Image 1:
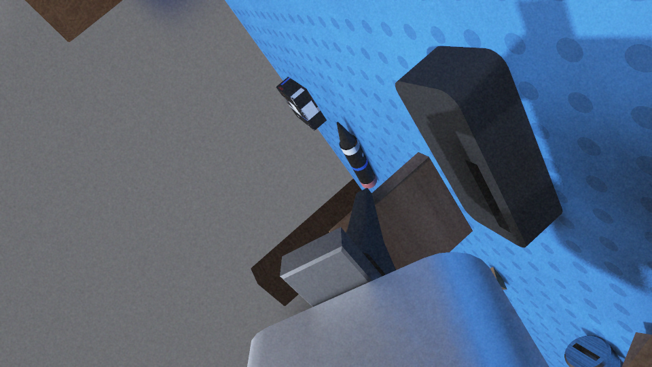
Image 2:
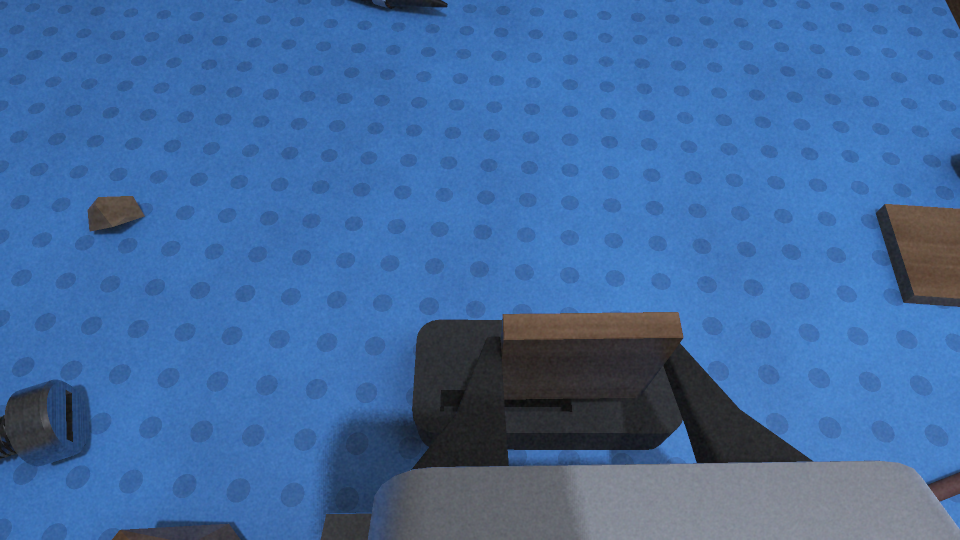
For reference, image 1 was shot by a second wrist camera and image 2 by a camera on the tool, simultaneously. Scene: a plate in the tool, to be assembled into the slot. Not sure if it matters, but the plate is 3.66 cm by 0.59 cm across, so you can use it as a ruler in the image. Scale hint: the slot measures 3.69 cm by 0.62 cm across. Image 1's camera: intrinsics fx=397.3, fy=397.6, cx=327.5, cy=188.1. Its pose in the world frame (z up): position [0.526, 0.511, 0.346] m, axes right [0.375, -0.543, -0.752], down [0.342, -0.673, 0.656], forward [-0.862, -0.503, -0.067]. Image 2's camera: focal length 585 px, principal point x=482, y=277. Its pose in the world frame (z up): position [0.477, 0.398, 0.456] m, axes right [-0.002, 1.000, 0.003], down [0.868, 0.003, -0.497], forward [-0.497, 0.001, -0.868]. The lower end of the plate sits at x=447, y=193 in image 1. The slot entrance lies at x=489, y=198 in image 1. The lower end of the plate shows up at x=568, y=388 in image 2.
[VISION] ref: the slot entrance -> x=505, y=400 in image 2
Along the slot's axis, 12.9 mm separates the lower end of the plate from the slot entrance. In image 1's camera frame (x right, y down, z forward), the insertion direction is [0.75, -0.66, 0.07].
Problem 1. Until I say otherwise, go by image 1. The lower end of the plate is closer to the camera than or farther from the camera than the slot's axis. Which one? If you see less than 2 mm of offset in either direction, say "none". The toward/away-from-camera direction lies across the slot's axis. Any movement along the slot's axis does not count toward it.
closer

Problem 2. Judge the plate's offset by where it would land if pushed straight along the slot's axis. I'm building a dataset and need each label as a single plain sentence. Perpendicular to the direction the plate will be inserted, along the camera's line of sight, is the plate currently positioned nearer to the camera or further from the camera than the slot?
It is positioned nearer to the camera.

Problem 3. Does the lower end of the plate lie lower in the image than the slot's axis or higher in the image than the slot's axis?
higher

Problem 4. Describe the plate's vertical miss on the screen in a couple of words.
Too far up
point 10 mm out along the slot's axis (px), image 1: x=469, y=216
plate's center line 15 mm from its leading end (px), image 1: x=414, y=222
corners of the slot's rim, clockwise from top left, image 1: x=464, y=159, x=477, y=164, x=511, y=233, x=499, y=226
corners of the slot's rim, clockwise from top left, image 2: x=440, y=390, x=570, y=390, x=572, y=411, x=440, y=411
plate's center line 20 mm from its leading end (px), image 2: x=579, y=359
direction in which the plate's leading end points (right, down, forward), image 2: [0.00, 0.50, 0.87]
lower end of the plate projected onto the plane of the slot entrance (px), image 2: x=562, y=403
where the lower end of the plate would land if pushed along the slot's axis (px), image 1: x=474, y=168
